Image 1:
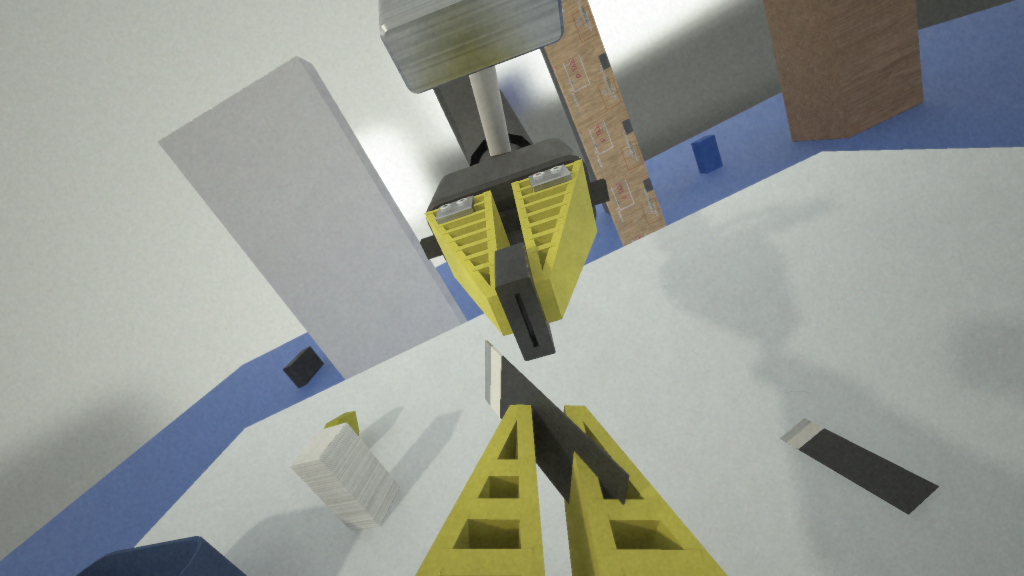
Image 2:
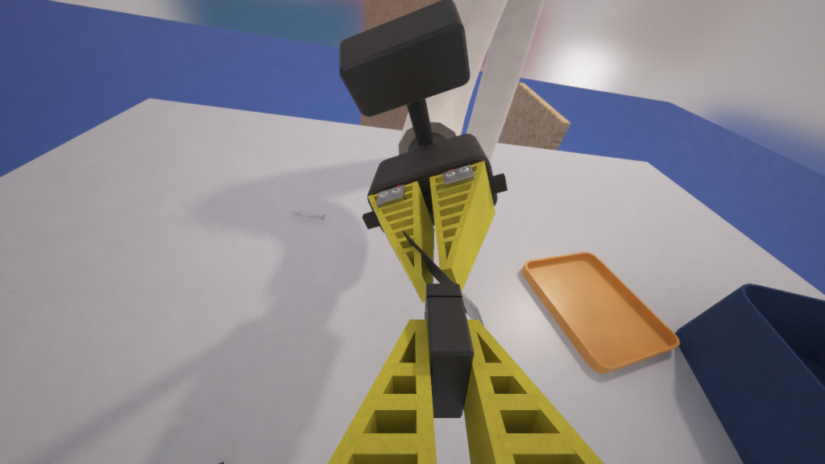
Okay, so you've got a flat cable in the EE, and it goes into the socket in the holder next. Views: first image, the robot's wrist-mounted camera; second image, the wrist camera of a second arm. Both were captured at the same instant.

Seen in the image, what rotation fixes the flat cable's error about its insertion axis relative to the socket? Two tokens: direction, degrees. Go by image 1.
anticlockwise 23
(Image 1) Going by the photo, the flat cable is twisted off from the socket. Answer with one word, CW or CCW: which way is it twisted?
CW
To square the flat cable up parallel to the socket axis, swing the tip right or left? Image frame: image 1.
right
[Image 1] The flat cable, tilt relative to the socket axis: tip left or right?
left
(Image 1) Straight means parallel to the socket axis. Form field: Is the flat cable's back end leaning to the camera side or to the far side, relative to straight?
The back end leans 10° to the camera side.
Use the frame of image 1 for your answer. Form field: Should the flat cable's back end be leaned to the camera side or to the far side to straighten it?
The back end should be leaned 10° to the far side.
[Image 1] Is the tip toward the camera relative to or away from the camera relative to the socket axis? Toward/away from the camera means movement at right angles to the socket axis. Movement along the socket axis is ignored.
away
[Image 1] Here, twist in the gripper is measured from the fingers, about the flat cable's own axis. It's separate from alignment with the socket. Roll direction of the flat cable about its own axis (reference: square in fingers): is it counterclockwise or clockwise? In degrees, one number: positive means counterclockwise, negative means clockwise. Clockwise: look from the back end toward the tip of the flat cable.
0
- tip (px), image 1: (486,370)
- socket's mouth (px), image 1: (527,322)
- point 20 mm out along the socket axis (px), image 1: (534,370)
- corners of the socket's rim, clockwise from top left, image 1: (514,295), (519,293), (538,346), (534,347)
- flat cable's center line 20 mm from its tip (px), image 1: (520,408)
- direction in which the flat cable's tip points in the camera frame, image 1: [-0.49, -0.29, 0.82]
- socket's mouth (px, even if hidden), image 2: (440,317)
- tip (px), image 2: (481,321)
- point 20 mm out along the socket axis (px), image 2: (435,277)
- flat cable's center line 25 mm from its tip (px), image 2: (442,279)
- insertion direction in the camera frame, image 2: [0.00, 0.52, -0.85]
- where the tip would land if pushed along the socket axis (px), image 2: (485,335)
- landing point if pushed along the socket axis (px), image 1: (486,357)
